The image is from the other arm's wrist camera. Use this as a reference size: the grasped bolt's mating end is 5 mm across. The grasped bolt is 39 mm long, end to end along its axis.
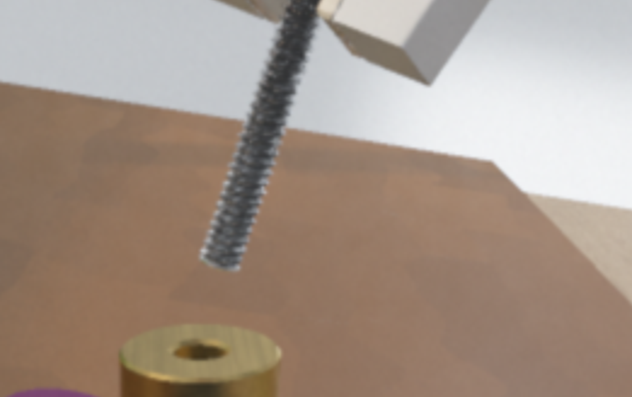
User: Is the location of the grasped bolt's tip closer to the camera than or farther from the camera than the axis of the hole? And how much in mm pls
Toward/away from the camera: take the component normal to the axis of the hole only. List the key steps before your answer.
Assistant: Tip at (218, 264), hole at (199, 349)
Gap along the axis ≈ 9.3 mm
Pushed straight in, it lands at (218, 341)
Its miss has a component of 8.3 px farther from the camera
Scale that way ≈ 2.88 px/mm
Offset = 8.3 / 2.88 = 2.9 mm
So: farther, 2.9 mm
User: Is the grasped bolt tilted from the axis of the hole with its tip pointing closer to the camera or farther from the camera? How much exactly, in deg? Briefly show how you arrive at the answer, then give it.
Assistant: If it were straight, the grasped bolt would be seen about 74° from end-on
It's seen about 75° from end-on
Its rear end leans 75 - 74 = 1° farther from the camera, so its tip points closer to the camera
So: closer, 1 deg
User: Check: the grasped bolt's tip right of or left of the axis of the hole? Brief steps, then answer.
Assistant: Tip at (218, 264), hole at (199, 349)
Gap along the axis ≈ 9.3 mm
Pushed straight in, it lands at (218, 341)
Its miss has a component of 18.3 px right
Scale that way ≈ 8.41 px/mm
Offset = 18.3 / 8.41 = 2.2 mm
So: right
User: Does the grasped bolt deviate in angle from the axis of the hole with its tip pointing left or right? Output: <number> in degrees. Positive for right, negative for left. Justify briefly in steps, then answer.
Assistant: Tip at (218, 264)
20 mm back along its center line: (275, 93)
If it were straight, that would be at (218, 84)
The difference has a component of 57.0 px right
At about 9.21 px/mm, that's 57.0 / 9.21 = 6.2 mm
Its rear end leans asin(6.2 / 20) = 18° that way, so its tip points left
So: -18
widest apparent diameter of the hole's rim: 54 px
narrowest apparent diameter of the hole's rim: 19 px
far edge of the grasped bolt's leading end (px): (218, 259)
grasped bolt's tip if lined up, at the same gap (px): (199, 272)
